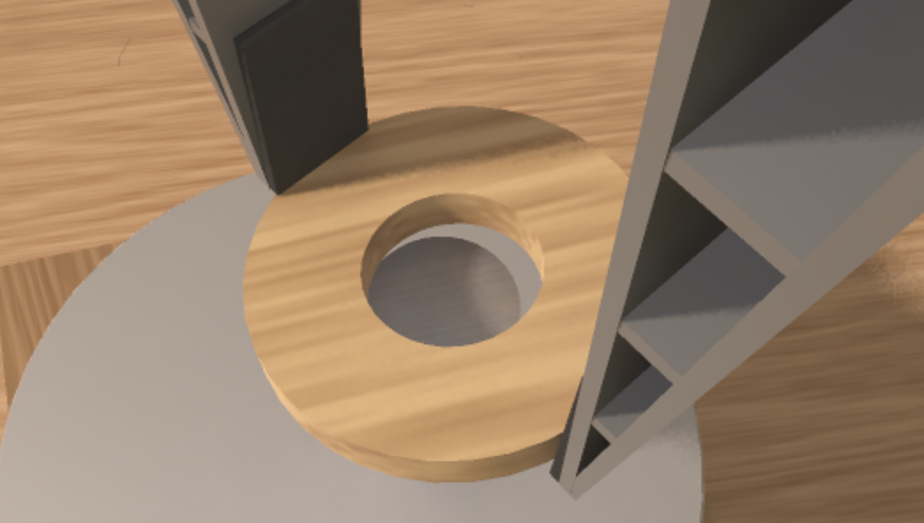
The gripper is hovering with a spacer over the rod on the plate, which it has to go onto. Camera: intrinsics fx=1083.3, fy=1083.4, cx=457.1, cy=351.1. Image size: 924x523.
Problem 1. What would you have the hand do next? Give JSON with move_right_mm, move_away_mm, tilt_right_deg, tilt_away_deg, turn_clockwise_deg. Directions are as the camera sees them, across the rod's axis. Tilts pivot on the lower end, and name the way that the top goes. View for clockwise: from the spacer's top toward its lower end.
{"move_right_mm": -1.8, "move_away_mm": 0.8, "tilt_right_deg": 5, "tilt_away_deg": -5, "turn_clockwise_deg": 0}

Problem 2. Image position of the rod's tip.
[441, 305]

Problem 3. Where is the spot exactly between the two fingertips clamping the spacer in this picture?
[452, 290]

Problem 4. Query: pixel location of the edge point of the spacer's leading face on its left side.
[256, 297]

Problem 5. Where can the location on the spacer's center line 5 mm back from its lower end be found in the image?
[453, 274]

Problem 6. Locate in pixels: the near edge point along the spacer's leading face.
[447, 483]

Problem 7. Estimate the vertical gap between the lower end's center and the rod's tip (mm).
4.6 mm

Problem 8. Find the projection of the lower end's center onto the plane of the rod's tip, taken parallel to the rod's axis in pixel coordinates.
[454, 310]

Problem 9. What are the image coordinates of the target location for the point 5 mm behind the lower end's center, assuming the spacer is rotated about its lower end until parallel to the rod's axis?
[456, 278]
